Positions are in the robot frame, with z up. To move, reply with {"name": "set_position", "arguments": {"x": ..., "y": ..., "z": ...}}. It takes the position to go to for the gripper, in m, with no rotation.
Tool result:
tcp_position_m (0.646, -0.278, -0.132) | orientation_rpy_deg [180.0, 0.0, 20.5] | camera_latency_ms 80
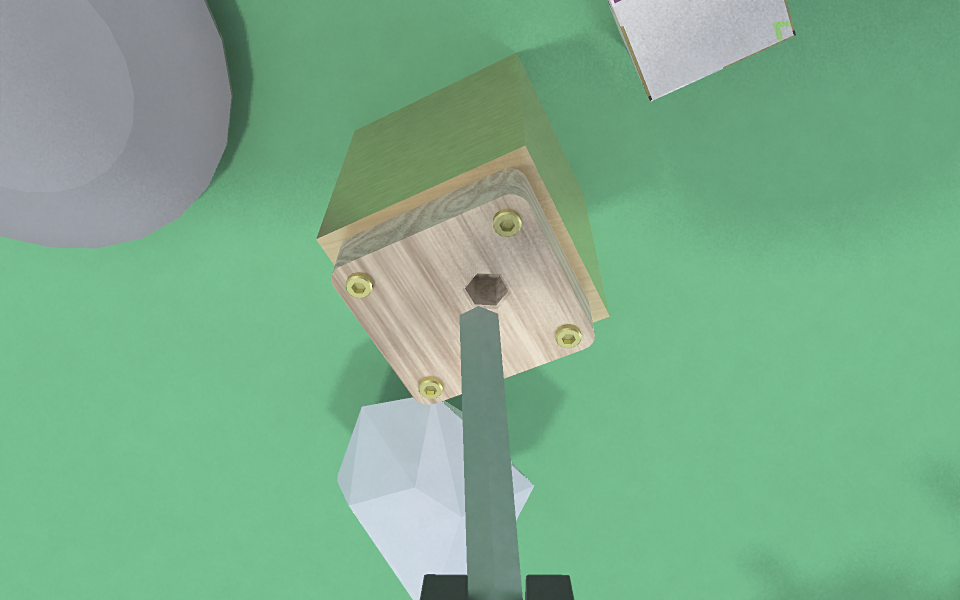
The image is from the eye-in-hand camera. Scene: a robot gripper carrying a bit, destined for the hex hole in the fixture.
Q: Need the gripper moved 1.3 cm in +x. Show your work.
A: Now at (0.646, -0.278, -0.132)
Move by (0.013, 0.000, 0.000)
x: 0.646 + 0.013 = 0.659
y: -0.278 + 0.000 = -0.278
z: -0.132 + 0.000 = -0.132
So: {"name": "set_position", "arguments": {"x": 0.659, "y": -0.278, "z": -0.132}}
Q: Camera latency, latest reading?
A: 80 ms
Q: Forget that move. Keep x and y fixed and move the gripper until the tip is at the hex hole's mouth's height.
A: {"name": "set_position", "arguments": {"x": 0.646, "y": -0.278, "z": -0.148}}
